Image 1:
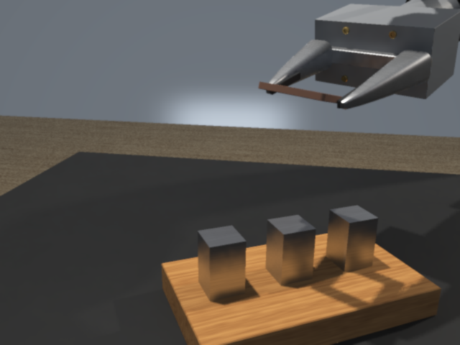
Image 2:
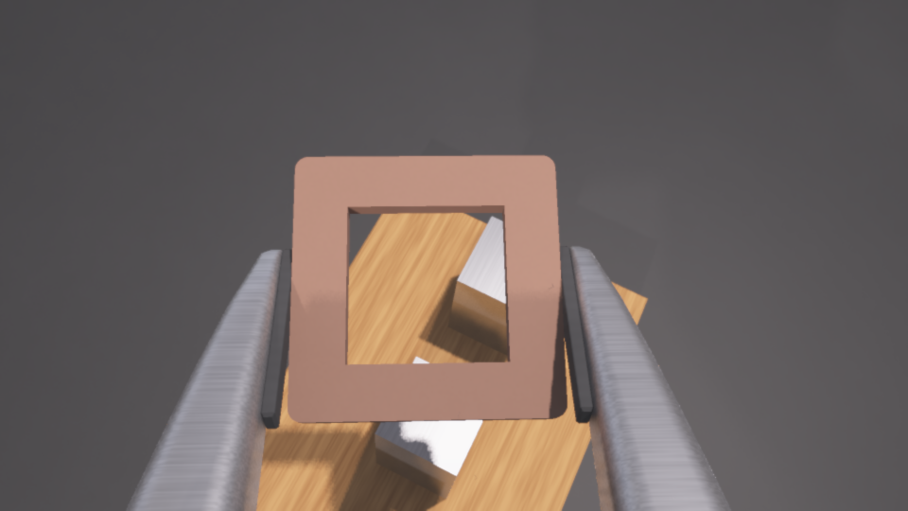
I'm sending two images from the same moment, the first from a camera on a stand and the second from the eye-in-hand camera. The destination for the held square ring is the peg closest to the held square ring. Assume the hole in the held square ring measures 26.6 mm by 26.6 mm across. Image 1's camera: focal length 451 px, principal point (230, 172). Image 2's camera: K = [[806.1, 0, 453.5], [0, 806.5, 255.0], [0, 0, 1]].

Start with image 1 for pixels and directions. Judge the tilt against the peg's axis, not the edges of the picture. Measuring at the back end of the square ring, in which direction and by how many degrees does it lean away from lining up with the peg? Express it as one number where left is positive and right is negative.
-9°
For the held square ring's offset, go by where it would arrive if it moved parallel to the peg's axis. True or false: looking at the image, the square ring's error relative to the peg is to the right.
True
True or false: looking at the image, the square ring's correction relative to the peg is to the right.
False
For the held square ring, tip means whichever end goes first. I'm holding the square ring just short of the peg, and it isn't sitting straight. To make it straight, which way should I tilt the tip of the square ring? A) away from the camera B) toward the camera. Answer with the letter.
A
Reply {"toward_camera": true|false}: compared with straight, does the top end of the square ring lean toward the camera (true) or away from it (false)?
{"toward_camera": false}
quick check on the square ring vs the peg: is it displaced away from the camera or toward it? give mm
toward the camera, 3.2 mm
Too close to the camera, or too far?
Too close.
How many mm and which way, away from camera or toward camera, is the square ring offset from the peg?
3.2 mm toward the camera.
